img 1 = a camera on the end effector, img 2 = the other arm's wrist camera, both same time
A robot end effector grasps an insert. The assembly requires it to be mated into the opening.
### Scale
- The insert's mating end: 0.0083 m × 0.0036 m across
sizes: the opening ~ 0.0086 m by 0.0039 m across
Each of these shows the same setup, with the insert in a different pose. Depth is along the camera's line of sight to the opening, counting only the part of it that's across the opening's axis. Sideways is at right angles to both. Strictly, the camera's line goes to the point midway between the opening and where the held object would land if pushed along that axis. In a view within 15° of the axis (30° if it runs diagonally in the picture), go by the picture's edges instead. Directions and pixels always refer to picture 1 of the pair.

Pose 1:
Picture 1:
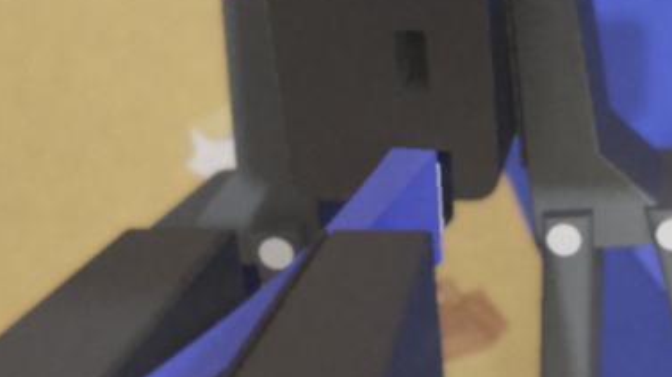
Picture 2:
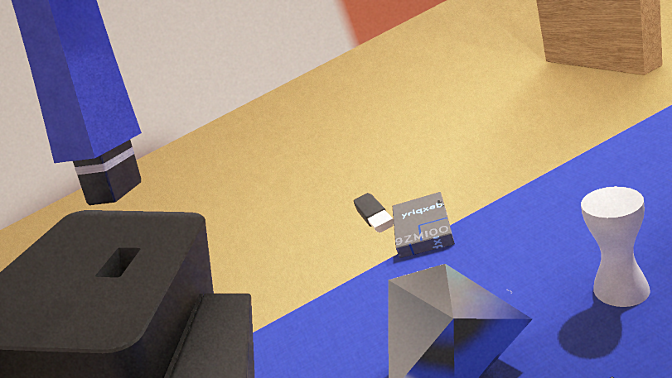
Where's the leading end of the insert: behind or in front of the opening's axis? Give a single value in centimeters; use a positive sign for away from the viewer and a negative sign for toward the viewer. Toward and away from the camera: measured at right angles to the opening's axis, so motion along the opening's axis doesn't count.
+0.41
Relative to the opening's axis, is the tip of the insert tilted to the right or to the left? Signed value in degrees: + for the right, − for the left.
+9
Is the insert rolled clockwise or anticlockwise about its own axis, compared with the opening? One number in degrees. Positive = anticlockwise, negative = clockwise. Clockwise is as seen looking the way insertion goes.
0

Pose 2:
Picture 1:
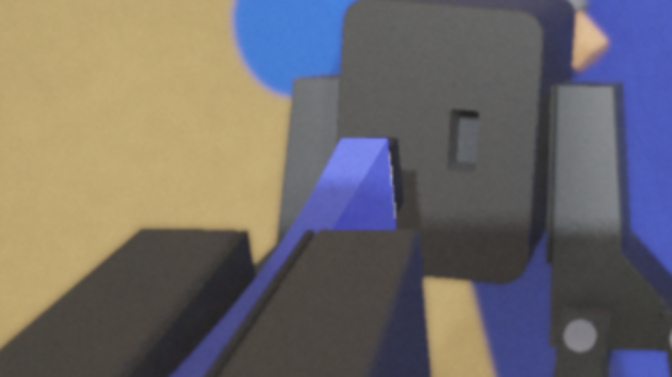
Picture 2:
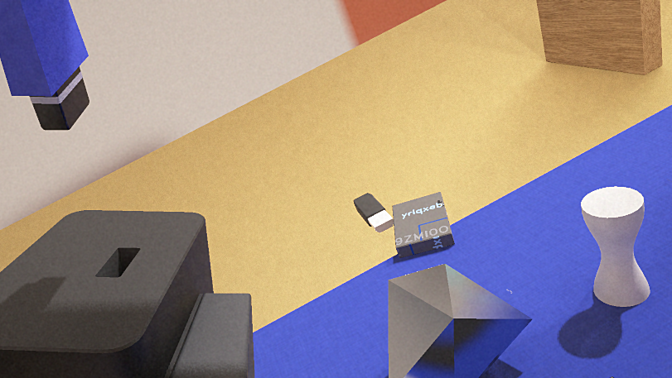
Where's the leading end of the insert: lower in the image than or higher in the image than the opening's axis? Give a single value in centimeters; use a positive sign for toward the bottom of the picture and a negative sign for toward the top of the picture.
-0.15
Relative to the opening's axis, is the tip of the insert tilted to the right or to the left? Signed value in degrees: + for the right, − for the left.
-1
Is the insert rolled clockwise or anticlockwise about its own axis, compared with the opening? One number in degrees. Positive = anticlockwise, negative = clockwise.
+4

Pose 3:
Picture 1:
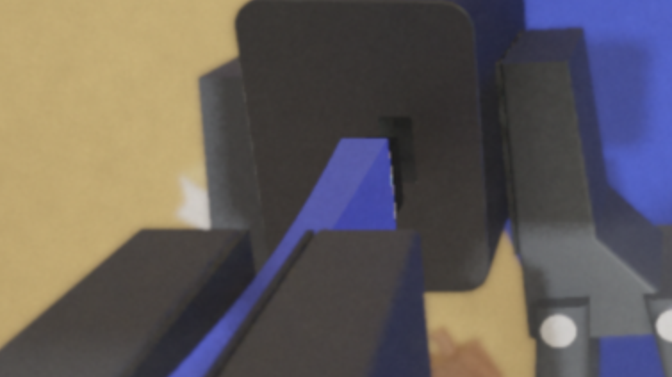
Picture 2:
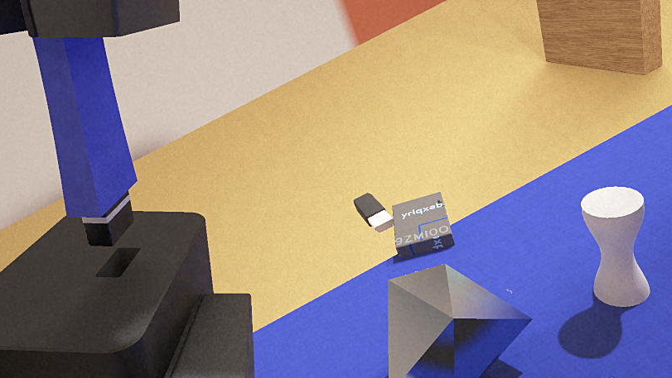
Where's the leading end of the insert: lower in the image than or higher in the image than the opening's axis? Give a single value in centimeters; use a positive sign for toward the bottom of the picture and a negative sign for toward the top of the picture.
0.00
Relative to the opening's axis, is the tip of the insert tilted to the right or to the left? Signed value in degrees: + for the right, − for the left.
0
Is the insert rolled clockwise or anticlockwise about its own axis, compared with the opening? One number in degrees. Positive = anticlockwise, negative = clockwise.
0

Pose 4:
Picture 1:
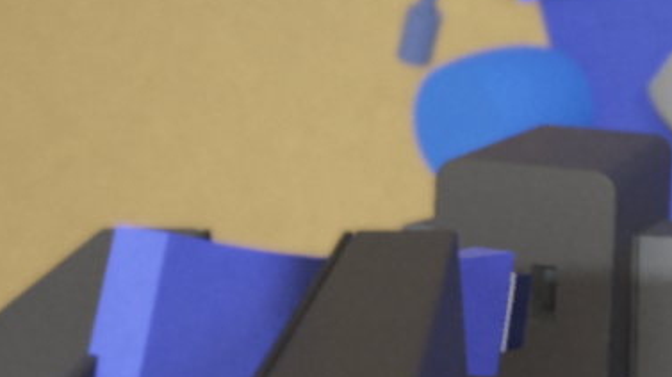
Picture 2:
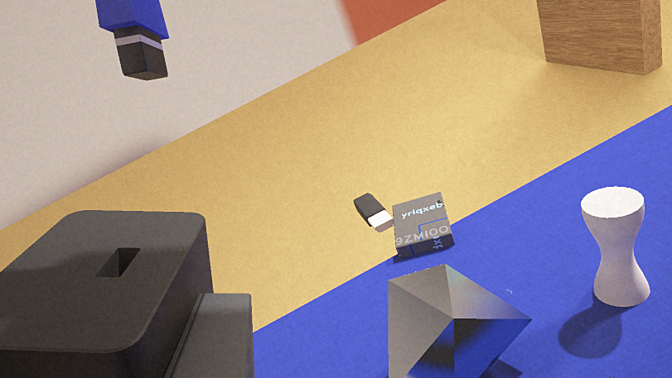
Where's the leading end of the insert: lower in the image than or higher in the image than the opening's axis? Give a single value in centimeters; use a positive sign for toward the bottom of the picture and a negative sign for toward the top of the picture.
-0.70
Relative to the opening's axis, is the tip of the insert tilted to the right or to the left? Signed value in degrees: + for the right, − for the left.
+9
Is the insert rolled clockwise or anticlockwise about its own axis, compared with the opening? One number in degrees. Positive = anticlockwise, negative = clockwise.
+1

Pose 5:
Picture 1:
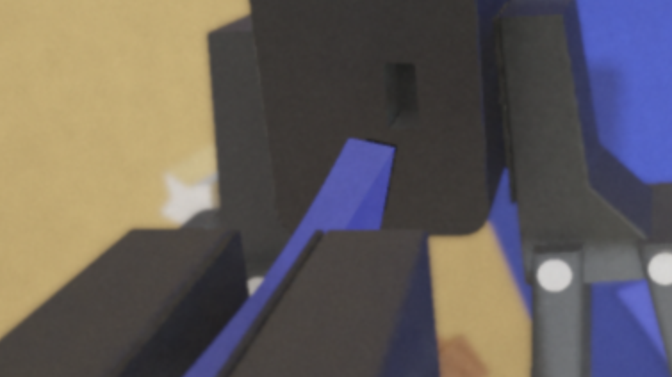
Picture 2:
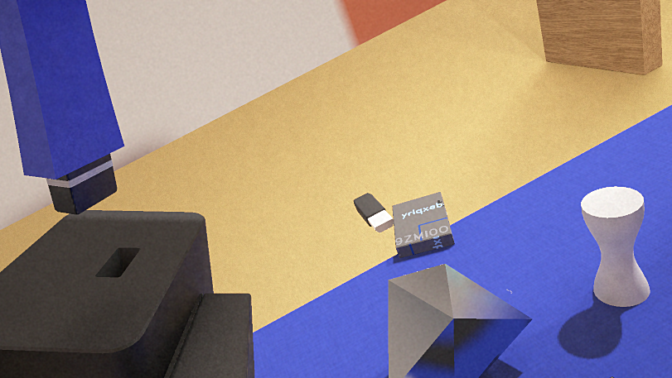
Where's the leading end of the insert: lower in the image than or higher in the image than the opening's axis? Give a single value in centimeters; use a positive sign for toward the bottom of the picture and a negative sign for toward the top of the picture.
+0.44
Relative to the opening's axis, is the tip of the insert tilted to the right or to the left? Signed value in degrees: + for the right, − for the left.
0
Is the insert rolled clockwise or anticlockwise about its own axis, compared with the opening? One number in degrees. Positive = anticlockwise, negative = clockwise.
-14
